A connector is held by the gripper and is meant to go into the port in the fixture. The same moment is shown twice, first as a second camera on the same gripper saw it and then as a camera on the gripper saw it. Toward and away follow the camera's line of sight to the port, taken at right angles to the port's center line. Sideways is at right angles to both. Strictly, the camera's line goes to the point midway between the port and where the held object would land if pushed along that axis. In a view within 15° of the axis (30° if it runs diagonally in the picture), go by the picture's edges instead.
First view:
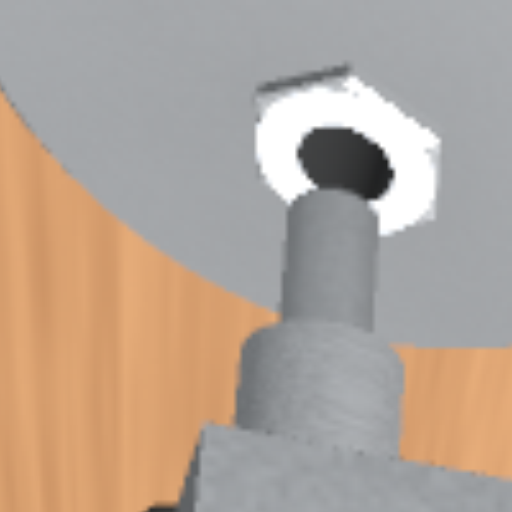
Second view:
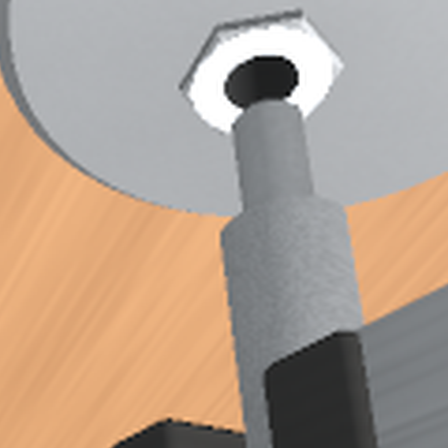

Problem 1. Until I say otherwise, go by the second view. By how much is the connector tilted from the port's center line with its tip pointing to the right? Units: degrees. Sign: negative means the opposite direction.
-2
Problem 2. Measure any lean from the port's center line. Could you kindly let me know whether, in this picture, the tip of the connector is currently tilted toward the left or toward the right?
The tip is tilted toward the left.
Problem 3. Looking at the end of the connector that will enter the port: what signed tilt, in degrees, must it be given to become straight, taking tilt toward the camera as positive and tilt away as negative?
-14°
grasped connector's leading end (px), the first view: (334, 205)
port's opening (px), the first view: (345, 164)
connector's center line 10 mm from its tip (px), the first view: (324, 348)
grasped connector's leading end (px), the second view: (265, 112)
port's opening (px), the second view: (261, 82)
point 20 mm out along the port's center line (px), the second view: (277, 260)
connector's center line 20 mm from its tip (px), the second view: (296, 328)
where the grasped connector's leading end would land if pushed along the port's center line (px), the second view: (262, 83)
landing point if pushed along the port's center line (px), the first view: (348, 166)
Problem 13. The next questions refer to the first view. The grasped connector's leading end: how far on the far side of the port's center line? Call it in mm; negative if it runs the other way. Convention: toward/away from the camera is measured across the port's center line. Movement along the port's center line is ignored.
0.0
